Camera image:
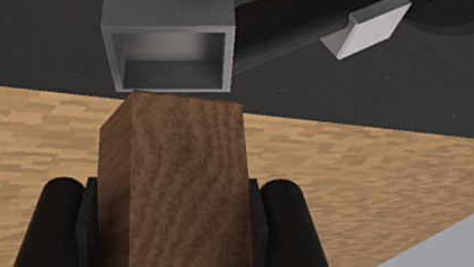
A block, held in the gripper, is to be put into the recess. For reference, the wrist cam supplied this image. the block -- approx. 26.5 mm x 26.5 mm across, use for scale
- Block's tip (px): [167, 113]
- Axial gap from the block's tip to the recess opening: 1.55 cm
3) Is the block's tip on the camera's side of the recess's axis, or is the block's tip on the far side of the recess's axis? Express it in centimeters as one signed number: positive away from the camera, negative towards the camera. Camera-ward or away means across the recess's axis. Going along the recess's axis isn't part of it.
-0.20
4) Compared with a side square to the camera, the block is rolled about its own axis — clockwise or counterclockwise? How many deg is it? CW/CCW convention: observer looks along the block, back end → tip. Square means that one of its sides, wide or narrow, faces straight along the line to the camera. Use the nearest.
Clockwise, 21 degrees
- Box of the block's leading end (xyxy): [103, 89, 237, 133]
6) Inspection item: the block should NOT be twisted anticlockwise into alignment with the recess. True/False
False
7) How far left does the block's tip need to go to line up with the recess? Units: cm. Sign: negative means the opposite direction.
-0.03
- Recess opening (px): [170, 62]
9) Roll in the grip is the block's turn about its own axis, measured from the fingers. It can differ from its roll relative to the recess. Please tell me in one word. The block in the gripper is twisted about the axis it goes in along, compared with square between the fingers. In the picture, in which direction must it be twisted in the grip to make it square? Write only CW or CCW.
CCW
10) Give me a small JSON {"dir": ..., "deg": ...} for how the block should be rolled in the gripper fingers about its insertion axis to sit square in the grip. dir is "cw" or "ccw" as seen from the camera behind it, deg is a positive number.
{"dir": "ccw", "deg": 21}
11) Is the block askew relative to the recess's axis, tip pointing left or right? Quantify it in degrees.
Left, 3 degrees
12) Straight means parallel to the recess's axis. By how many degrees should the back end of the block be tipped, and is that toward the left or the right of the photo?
3°, toward the left.
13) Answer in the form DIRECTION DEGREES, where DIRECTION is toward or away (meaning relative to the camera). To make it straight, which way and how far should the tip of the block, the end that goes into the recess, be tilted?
away 7
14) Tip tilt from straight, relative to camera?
7° toward the camera.
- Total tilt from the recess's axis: 8 degrees
